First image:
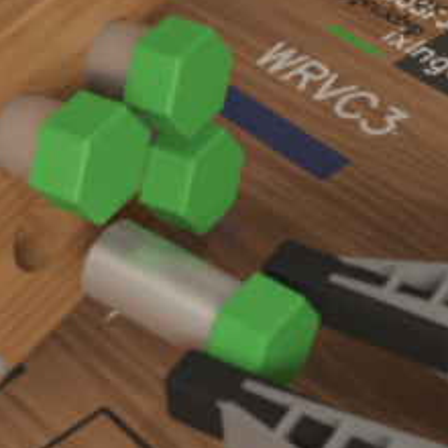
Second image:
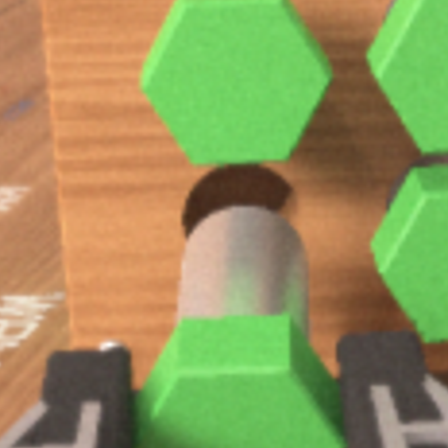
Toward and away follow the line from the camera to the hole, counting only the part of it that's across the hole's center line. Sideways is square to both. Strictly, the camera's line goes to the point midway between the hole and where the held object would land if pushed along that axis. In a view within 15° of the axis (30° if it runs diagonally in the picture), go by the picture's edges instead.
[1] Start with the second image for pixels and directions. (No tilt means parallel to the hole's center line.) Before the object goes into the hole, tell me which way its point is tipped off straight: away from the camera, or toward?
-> Toward
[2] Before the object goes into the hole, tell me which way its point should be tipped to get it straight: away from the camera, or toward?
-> Away
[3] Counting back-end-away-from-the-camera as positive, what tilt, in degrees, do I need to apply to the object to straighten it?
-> -7 degrees
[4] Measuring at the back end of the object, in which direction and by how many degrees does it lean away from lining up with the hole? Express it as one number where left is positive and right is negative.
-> +3°
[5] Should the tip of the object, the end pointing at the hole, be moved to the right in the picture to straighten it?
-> No
